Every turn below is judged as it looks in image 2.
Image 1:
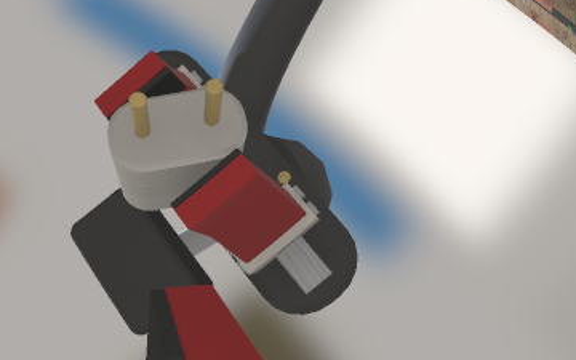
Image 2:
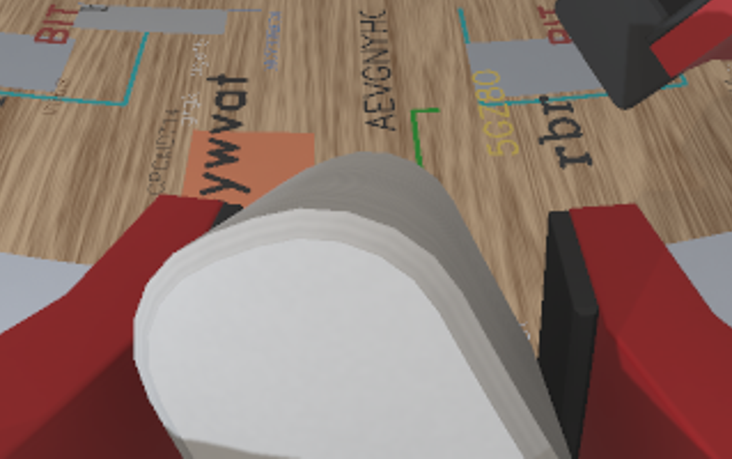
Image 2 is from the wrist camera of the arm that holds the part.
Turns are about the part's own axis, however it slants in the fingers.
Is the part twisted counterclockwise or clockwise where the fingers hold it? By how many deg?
26 degrees counterclockwise
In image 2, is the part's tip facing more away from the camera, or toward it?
Away
